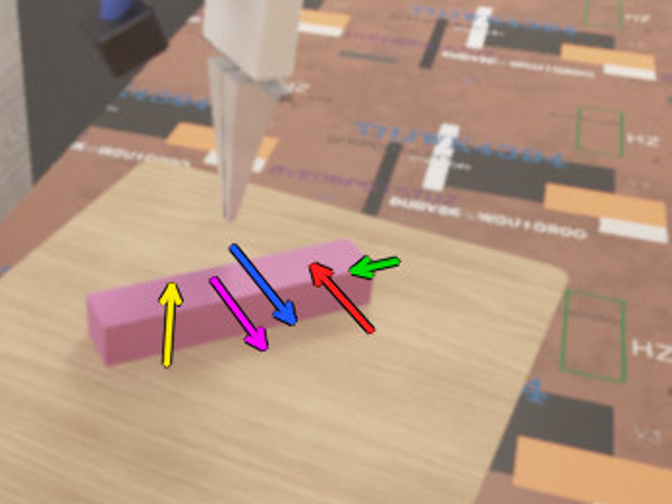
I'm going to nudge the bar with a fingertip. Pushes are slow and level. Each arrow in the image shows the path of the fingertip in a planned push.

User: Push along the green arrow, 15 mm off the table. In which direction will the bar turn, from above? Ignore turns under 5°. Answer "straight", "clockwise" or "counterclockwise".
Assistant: straight
